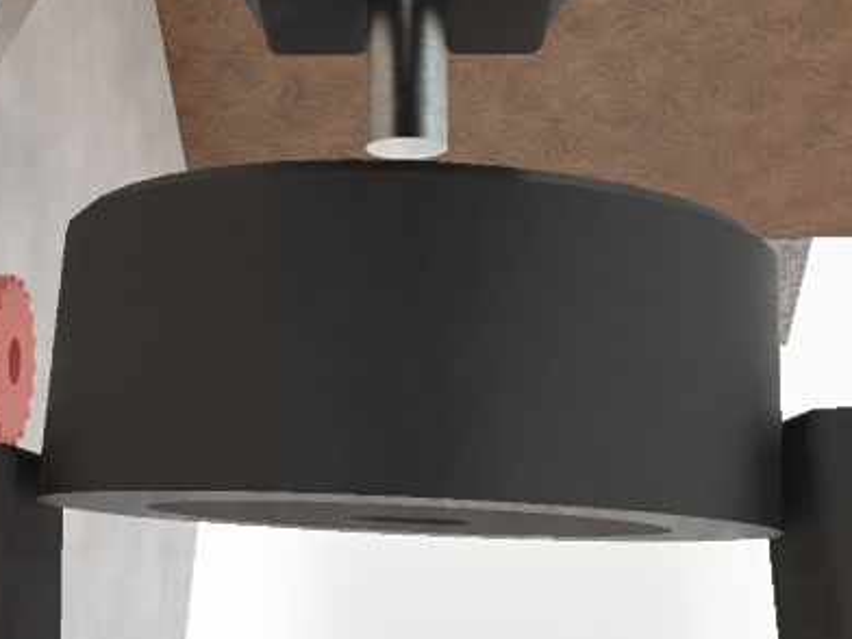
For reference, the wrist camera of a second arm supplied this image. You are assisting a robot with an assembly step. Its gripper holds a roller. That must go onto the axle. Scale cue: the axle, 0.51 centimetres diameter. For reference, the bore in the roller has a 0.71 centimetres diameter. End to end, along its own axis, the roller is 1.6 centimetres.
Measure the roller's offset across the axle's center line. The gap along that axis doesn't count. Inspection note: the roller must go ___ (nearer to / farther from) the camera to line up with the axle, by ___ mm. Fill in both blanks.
Farther from, 0.9 mm
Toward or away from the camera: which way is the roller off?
Toward the camera
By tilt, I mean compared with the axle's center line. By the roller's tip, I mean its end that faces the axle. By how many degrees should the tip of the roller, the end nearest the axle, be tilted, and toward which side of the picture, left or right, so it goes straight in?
3° to the left
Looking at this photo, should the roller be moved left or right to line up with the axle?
It should be moved left.
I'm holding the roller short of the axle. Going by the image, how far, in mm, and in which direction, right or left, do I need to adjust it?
0.9 mm, left
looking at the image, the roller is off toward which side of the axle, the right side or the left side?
the right side
